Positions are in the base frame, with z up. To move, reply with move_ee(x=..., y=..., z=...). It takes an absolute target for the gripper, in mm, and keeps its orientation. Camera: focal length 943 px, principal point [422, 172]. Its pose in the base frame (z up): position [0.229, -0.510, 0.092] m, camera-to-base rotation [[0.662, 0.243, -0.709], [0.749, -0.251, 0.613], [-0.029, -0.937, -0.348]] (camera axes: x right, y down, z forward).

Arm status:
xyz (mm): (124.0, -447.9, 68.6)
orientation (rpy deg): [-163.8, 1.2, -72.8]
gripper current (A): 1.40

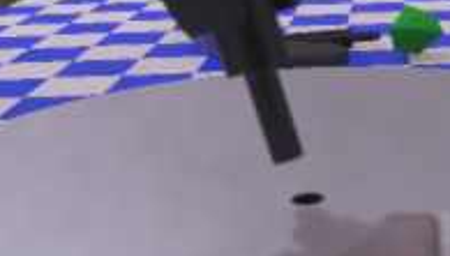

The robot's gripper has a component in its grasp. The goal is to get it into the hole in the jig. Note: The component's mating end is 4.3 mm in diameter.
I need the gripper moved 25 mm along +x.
move_ee(x=149.0, y=-447.9, z=68.6)

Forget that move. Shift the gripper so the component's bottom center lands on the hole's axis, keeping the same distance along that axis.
move_ee(x=124.4, y=-445.7, z=68.6)
